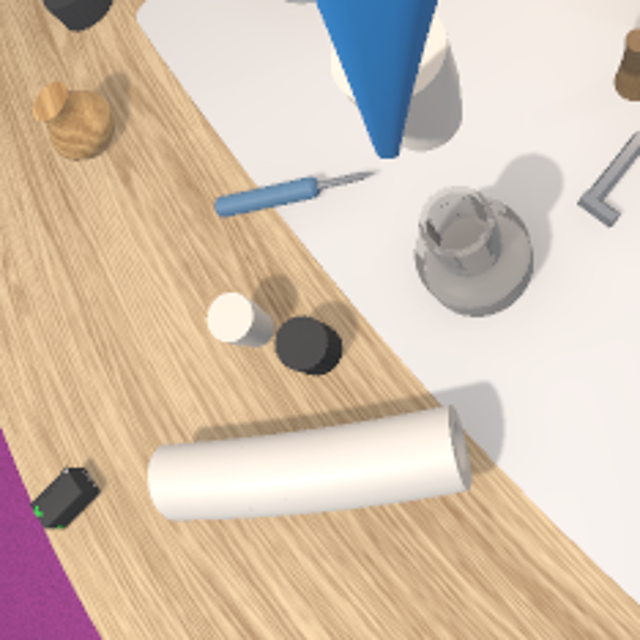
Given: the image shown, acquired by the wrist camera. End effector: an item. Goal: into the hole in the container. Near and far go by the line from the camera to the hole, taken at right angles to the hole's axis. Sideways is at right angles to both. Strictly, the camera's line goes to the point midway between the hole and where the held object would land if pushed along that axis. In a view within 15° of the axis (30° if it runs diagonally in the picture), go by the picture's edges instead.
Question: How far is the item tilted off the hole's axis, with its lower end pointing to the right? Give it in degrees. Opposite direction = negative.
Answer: 2

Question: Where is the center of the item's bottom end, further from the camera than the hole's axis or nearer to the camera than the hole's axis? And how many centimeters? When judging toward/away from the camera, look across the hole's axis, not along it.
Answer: 1.1 cm nearer

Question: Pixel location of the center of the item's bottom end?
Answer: (424, 115)

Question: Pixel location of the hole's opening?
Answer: (456, 220)

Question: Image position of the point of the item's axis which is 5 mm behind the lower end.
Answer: (418, 104)

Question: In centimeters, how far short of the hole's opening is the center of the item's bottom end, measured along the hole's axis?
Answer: Unclear at this size: about 8.4 to 10.7 cm. A closer look would settle it.

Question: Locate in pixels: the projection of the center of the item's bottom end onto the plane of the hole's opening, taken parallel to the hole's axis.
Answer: (482, 242)
